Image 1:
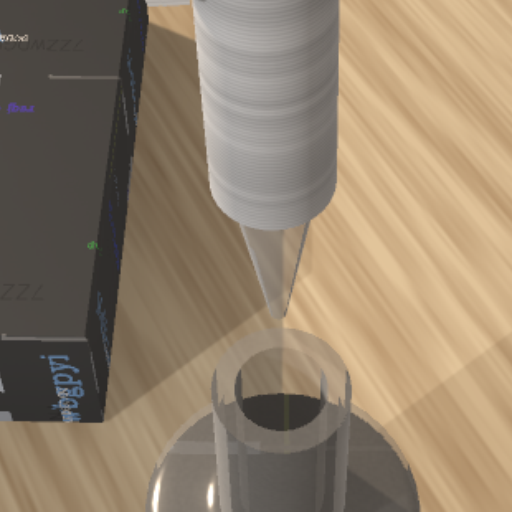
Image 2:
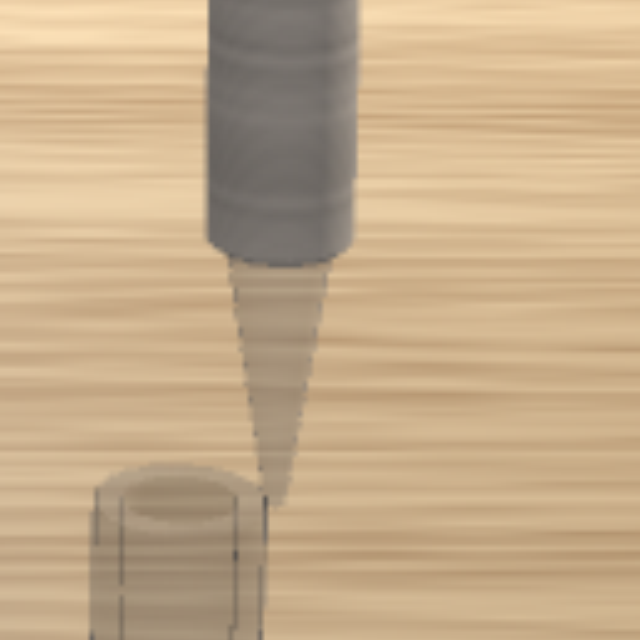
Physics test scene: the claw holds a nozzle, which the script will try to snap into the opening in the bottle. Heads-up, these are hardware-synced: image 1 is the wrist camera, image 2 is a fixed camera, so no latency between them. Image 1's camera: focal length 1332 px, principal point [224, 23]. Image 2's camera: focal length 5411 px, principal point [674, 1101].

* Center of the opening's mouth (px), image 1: [281, 388]
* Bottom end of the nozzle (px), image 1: [278, 312]
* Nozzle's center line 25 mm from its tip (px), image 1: [273, 202]
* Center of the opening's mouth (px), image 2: [180, 499]
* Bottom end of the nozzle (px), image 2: [274, 503]
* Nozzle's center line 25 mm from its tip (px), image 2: [278, 280]
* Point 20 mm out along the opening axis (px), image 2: [185, 324]
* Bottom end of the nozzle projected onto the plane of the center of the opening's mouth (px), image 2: [273, 518]
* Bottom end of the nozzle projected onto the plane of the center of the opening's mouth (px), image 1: [278, 319]
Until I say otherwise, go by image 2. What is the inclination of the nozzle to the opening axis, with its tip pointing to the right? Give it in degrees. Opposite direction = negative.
1
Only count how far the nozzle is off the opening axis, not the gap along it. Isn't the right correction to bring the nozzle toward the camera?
No
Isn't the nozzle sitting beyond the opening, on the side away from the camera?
No
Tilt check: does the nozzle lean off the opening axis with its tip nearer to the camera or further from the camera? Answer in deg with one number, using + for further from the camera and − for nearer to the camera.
-1
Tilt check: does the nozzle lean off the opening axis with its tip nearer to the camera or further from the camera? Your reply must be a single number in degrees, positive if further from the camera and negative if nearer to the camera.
-1
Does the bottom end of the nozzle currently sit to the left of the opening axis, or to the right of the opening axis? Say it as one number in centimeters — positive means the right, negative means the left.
1.00
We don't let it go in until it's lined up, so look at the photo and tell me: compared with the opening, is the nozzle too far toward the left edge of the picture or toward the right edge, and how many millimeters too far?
Toward the right edge, 10.0 mm
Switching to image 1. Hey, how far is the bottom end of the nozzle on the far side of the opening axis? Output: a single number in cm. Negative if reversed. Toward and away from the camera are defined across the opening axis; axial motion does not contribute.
1.07
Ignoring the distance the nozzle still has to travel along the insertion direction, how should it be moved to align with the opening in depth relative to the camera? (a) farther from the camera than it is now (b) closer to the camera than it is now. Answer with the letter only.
b
